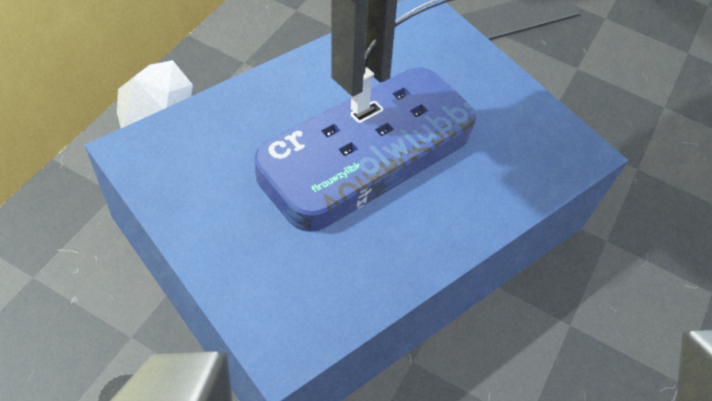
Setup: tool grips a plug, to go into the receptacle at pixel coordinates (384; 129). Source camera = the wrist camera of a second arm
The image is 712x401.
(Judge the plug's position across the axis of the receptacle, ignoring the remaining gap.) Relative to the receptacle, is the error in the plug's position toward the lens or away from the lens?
Away from the lens
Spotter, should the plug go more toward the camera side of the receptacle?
Yes
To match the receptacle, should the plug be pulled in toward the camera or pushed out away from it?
Pulled in
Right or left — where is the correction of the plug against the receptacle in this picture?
Right
